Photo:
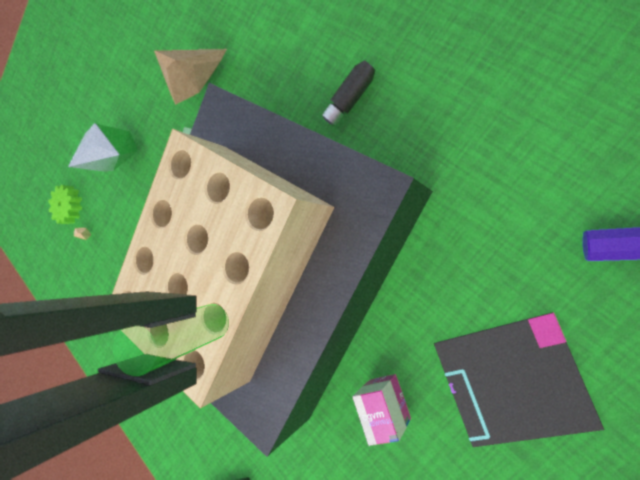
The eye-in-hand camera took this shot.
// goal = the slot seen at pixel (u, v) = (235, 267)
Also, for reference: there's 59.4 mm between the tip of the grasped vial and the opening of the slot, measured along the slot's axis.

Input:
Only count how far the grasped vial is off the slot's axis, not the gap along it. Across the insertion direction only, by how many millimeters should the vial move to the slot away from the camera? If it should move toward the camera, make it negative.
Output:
+35 mm
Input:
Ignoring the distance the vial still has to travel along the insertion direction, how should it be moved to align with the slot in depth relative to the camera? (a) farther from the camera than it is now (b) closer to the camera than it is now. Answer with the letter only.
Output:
a
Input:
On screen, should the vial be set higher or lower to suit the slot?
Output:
higher
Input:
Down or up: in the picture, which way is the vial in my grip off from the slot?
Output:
down
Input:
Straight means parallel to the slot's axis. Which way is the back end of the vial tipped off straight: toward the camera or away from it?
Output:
The back end is tipped toward the camera.
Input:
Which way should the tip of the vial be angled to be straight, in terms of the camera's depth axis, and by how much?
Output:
Toward the camera, 14°
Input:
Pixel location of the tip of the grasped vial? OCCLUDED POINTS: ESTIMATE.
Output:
[213, 321]
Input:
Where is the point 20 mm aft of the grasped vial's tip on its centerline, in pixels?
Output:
[181, 333]
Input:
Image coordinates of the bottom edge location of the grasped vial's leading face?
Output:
[216, 337]
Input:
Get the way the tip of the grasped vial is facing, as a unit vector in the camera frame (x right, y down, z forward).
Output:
[0.22, 0.02, 0.98]
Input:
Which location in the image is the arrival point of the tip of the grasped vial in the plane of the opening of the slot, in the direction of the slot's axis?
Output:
[295, 299]
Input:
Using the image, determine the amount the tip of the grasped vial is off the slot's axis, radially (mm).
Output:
41
